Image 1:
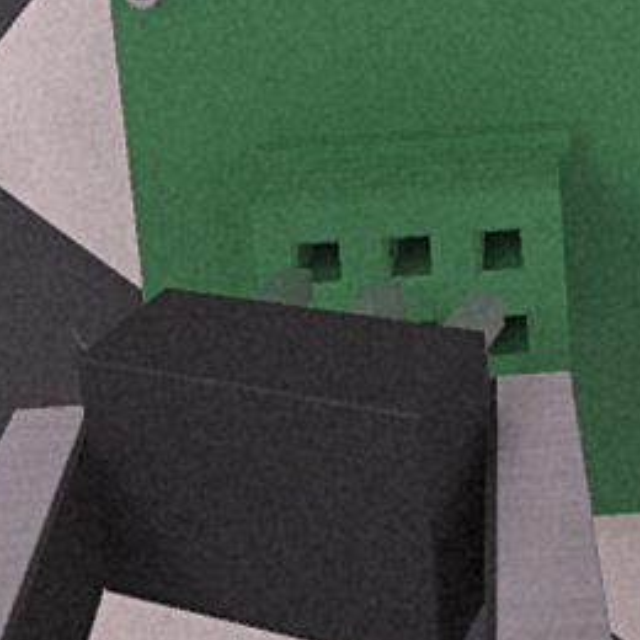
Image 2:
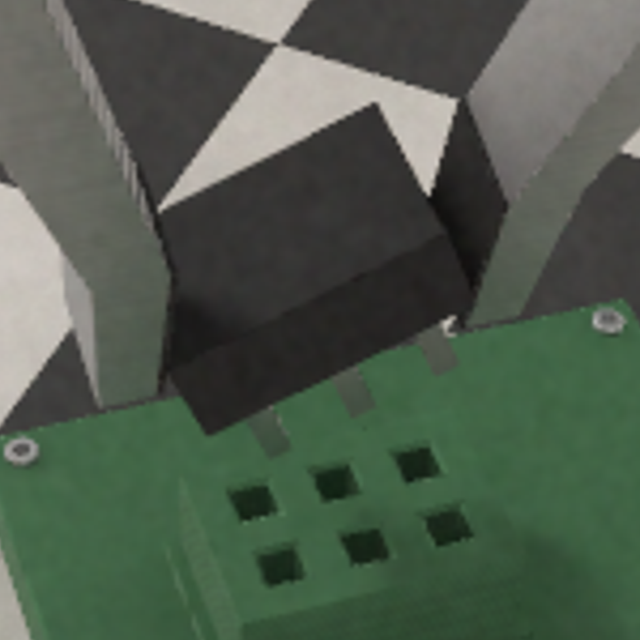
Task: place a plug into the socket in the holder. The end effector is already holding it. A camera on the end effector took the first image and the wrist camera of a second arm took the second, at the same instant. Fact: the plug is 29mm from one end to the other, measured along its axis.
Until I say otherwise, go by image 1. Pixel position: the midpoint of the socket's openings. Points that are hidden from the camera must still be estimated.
(413, 301)
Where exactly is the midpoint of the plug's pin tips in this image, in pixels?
(394, 343)
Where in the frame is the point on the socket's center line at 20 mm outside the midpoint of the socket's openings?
(398, 389)
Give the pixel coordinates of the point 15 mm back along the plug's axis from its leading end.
(328, 421)
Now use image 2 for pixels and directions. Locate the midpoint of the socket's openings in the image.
(351, 511)
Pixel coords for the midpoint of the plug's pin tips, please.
(344, 371)
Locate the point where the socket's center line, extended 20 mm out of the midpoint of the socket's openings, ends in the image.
(358, 410)
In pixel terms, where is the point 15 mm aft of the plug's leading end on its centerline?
(309, 302)
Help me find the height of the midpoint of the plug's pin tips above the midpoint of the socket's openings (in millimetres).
21.1
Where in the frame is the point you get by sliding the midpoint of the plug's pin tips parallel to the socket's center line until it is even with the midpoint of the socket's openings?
(338, 478)
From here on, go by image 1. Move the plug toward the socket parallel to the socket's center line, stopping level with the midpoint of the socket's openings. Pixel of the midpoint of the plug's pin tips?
(411, 257)
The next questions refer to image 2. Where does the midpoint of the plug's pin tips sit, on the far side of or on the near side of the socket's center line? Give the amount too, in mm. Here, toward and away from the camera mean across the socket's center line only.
5.9 mm to the far side
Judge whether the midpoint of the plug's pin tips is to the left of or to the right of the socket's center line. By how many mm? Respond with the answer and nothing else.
2.1 mm left
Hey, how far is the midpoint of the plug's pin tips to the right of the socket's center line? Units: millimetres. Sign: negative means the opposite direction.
-2.1
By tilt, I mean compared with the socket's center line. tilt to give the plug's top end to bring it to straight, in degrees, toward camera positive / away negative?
-9°
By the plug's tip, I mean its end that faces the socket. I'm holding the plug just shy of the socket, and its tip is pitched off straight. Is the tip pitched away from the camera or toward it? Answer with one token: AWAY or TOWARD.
AWAY
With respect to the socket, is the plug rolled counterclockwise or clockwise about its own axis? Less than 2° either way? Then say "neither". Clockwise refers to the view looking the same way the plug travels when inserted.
neither
